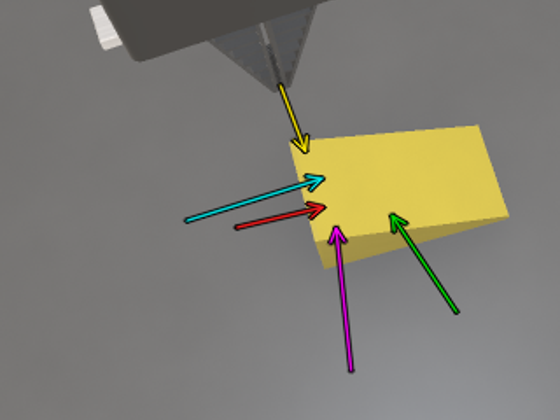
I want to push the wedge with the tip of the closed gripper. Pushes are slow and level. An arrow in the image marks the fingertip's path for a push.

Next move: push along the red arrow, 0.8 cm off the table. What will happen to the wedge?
It slides along with almost no turn.
